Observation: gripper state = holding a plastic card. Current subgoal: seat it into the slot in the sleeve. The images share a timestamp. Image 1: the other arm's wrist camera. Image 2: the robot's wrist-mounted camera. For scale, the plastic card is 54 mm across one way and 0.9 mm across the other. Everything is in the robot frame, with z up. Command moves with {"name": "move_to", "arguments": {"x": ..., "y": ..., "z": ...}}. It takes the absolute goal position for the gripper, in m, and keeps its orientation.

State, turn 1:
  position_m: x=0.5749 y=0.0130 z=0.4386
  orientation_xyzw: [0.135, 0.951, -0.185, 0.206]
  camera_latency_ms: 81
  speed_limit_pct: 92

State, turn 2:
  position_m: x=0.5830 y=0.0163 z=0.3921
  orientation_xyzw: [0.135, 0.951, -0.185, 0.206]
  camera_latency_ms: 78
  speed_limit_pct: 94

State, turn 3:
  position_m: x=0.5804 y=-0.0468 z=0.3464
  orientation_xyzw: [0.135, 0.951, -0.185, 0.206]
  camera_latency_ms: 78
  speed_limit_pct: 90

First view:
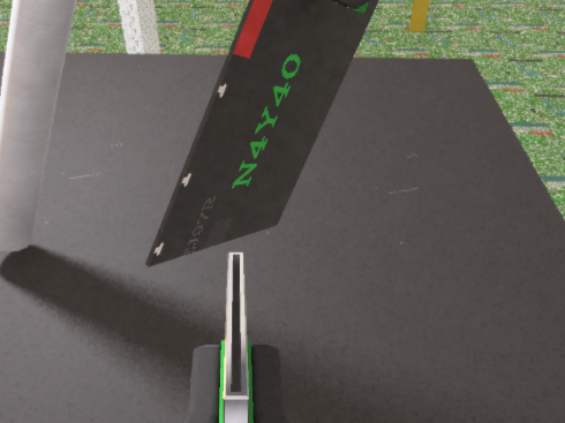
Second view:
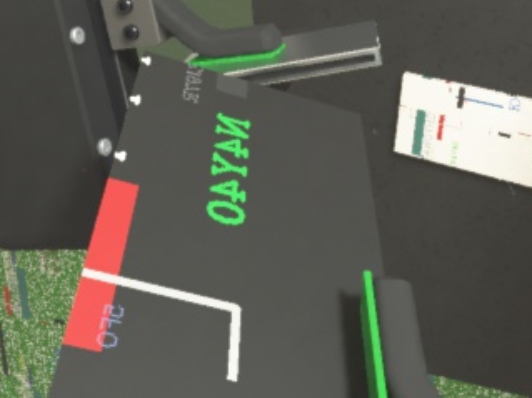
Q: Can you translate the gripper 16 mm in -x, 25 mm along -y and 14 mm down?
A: {"name": "move_to", "arguments": {"x": 0.5644, "y": -0.0718, "z": 0.3324}}
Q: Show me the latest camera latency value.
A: 78 ms
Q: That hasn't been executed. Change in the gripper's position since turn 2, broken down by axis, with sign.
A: x=-0.0026 y=-0.0631 z=-0.0457
